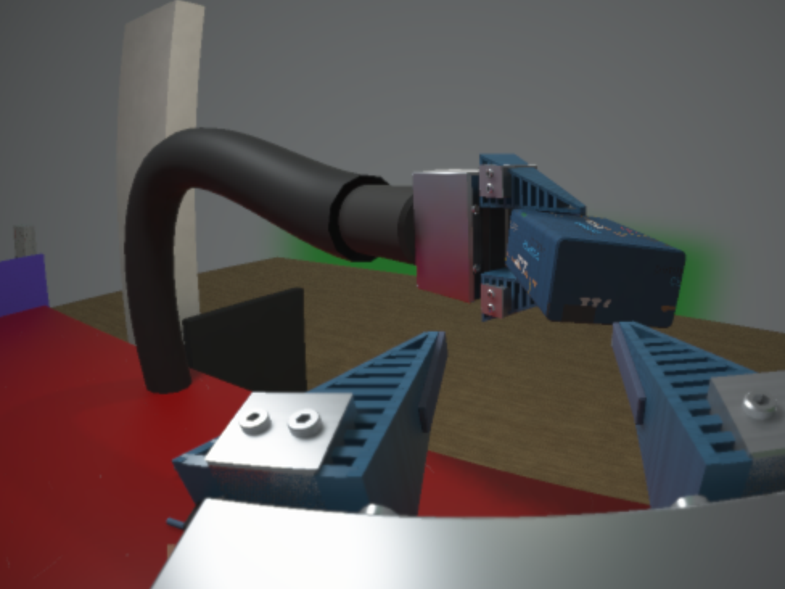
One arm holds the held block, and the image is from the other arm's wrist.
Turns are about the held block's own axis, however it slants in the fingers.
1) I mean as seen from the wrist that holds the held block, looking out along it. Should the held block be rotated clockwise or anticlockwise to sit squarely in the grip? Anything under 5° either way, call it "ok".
clockwise
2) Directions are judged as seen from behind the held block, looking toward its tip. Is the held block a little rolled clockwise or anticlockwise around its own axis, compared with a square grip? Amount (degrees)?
anticlockwise, 7°
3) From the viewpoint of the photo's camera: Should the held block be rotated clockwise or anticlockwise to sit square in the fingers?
anticlockwise
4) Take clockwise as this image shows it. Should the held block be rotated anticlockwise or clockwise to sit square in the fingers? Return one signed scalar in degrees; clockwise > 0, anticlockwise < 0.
-7
